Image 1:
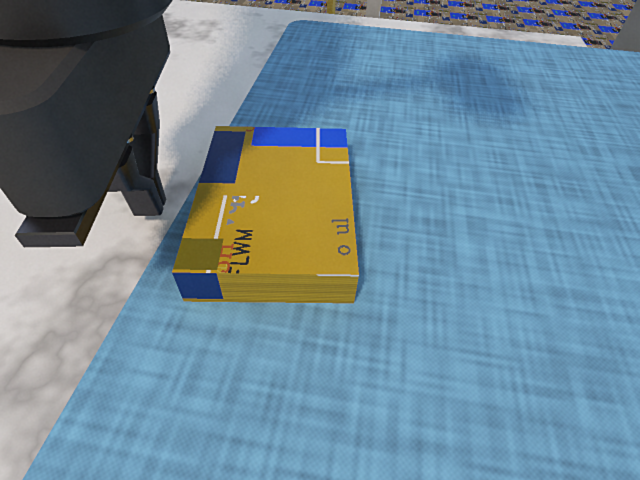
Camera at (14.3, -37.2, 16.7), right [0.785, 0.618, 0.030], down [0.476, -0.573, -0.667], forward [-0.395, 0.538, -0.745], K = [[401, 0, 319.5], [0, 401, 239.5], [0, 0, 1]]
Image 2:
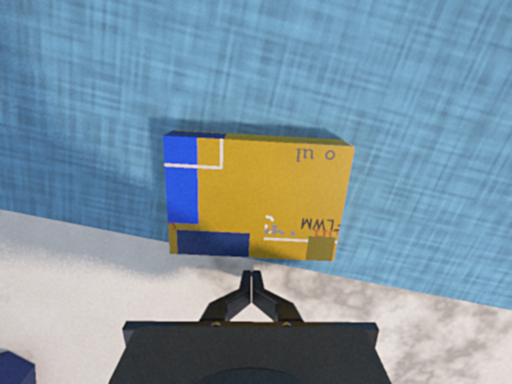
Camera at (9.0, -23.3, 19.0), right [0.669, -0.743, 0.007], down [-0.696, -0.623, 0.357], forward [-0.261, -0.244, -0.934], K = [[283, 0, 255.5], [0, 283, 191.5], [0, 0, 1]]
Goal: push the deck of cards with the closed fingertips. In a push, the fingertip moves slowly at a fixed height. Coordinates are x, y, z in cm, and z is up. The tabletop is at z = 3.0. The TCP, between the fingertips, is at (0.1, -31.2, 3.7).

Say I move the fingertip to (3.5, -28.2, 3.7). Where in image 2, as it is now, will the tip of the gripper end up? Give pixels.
(253, 215)

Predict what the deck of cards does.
It slides along with almost no turn.
